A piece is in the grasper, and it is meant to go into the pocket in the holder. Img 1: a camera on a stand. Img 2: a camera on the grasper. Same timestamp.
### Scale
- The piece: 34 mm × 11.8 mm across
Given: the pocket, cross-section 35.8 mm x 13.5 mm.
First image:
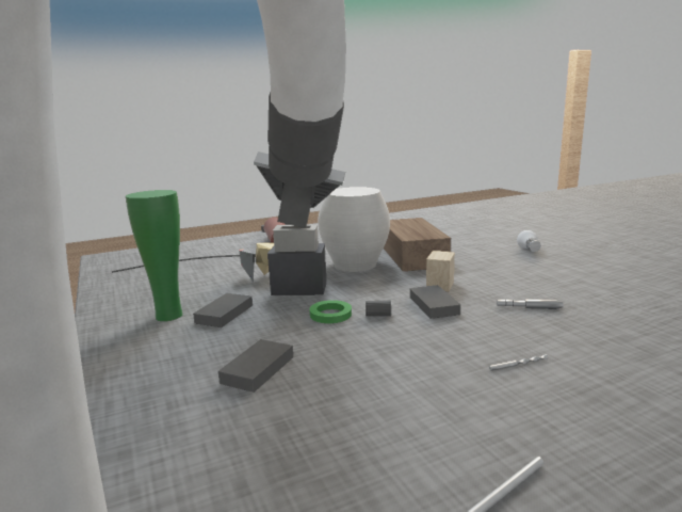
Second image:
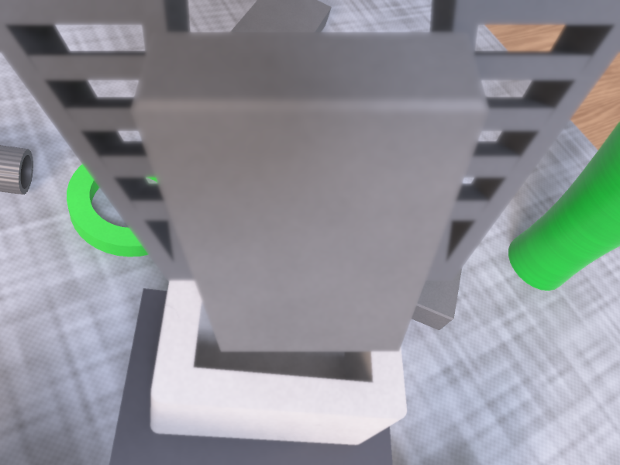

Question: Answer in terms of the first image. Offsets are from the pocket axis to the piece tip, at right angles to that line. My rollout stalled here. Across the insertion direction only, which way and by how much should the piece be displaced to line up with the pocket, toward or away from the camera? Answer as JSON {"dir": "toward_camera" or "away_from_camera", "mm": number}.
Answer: {"dir": "away_from_camera", "mm": 1.8}
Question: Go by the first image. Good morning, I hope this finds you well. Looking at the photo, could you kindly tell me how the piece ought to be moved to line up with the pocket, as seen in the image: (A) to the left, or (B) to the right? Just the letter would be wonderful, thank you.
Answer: B
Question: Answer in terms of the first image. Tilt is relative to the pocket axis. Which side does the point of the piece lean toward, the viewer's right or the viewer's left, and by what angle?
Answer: The viewer's left, 14°
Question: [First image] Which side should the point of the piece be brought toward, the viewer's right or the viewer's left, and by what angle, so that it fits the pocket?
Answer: The viewer's right, 14°
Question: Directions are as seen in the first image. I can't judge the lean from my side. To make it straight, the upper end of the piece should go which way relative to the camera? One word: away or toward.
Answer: away
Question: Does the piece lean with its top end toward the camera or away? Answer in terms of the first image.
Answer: toward
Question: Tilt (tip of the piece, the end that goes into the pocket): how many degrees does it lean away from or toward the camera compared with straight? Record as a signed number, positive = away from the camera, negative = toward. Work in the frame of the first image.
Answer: 4°
